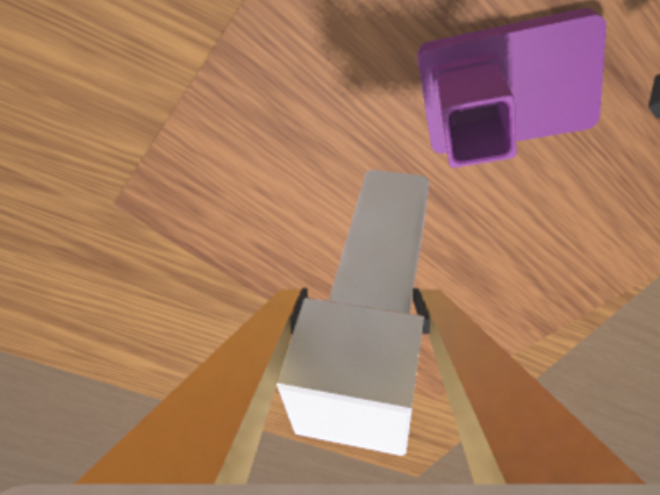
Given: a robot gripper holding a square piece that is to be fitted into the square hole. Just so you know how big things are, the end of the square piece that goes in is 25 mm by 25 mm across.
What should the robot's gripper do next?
Swing the square piece's rear end 10.0° right and 9.4° toward the camera, pivoting on its tip. Roll it 12.8° counterclockwise, as seen from its rear end. Shift the square piece 37.3 mm right and 5.0 mm toward the camera. Then push it straight in.

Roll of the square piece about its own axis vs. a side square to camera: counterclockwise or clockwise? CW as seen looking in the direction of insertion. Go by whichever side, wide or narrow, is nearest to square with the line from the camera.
Counterclockwise

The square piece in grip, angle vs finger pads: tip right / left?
Right

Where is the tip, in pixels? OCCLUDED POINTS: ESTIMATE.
(396, 194)

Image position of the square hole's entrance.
(480, 133)

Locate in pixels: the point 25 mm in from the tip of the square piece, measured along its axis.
(385, 241)

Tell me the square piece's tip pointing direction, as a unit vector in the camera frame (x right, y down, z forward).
[0.20, -0.74, 0.64]

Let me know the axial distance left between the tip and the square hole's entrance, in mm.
31.0 mm

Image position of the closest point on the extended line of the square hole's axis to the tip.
(490, 170)

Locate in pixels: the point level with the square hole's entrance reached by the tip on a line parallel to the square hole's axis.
(396, 157)

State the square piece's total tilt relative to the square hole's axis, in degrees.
13.7°
